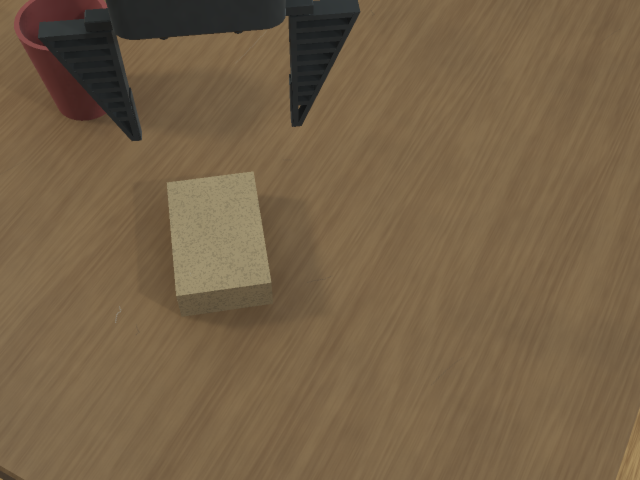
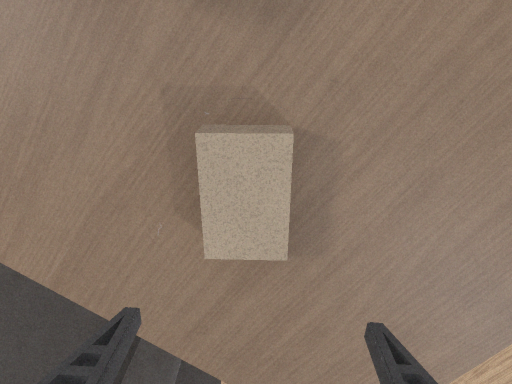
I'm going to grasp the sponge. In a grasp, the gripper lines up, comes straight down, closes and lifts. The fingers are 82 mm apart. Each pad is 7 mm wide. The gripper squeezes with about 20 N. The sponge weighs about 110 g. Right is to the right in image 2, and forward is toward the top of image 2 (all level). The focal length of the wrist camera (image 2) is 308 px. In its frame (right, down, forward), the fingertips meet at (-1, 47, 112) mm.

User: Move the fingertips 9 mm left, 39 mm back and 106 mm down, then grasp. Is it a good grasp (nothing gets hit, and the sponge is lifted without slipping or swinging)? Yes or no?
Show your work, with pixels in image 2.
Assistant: Open fingertips: (190, 245) and (302, 251)
Their height above the table: 16 mm
Way in: clear.
The fingers overlap it by 9 mm from their tips.
Width at the pads: 58 mm
Once gripped, the pads press on it head-on.
Weight: about 110 g
Center of mass: (246, 194), 43 mm horizontally from the middle of where it's gripped
The pads can hold that.
Answer: Yes

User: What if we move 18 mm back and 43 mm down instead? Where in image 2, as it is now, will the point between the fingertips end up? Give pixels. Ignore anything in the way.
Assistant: (256, 282)

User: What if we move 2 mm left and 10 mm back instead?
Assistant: (246, 341)
